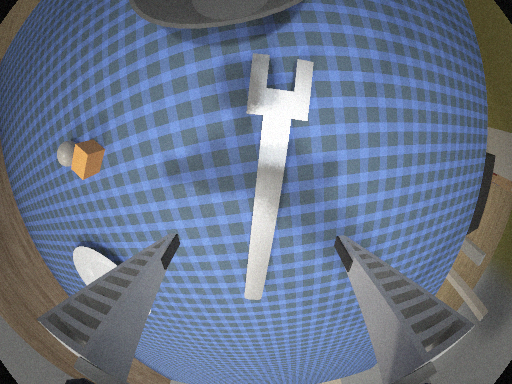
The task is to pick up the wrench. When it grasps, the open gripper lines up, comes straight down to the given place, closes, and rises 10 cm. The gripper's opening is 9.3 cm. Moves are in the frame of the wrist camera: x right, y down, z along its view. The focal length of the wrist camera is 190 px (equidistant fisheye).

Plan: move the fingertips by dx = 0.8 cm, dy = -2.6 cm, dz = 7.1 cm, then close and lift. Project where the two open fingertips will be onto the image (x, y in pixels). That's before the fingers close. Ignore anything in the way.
(216, 194) and (314, 195)

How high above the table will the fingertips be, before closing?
0.6 cm

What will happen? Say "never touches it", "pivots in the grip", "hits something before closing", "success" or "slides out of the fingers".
success

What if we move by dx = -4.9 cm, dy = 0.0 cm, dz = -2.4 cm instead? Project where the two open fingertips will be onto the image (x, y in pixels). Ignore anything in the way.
(94, 239) and (252, 258)
